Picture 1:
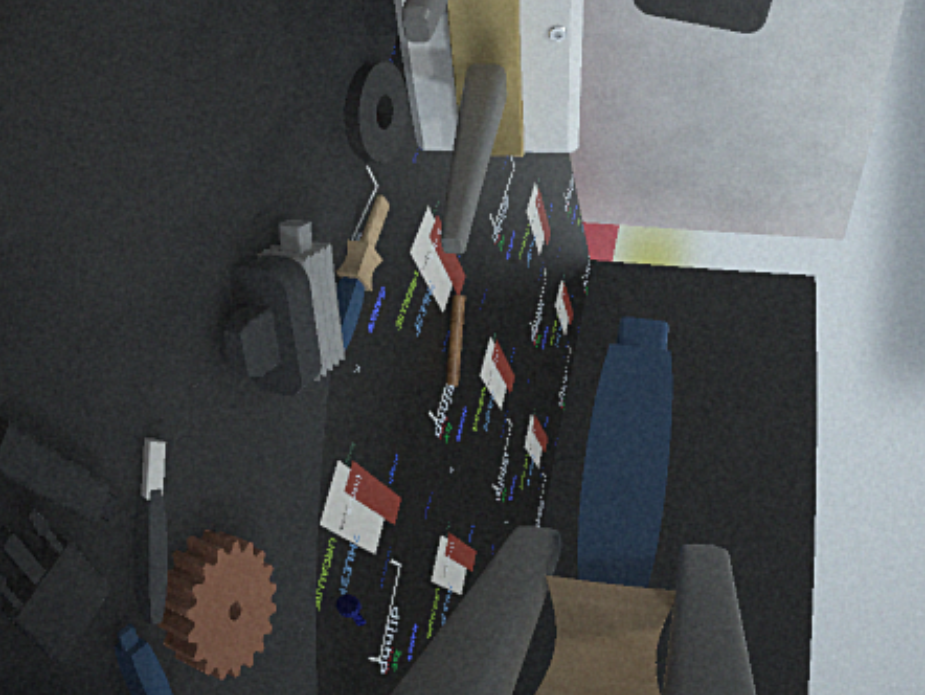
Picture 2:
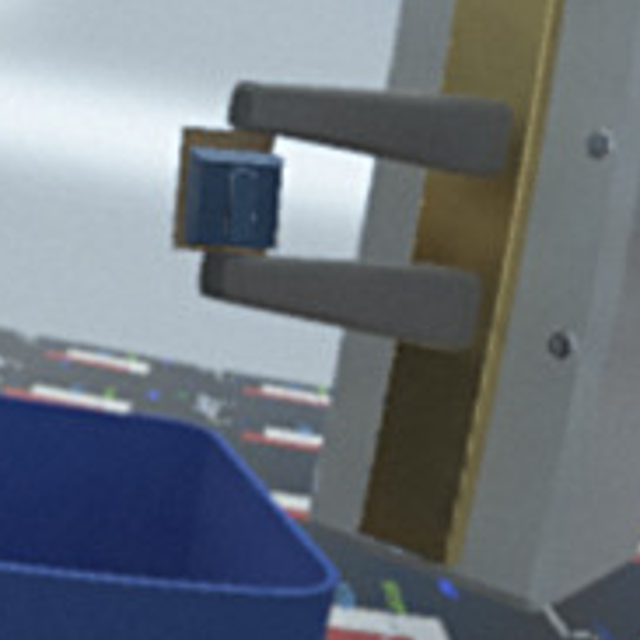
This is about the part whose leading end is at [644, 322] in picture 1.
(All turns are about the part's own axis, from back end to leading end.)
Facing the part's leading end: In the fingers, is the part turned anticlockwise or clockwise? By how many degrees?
anticlockwise, 5.5°

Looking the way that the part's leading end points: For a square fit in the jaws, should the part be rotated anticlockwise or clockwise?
anticlockwise
